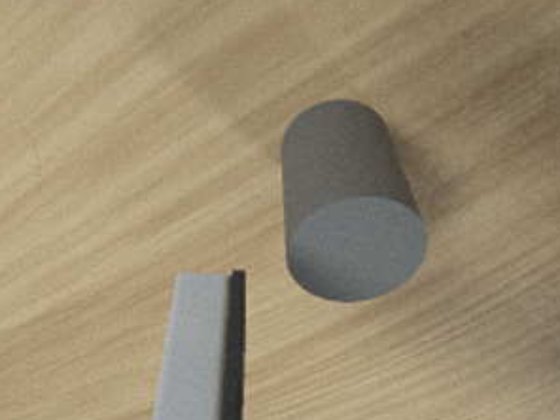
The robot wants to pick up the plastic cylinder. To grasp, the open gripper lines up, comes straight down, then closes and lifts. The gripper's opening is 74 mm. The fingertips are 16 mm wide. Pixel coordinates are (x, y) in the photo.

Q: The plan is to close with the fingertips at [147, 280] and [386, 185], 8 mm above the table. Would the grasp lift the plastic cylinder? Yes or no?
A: No
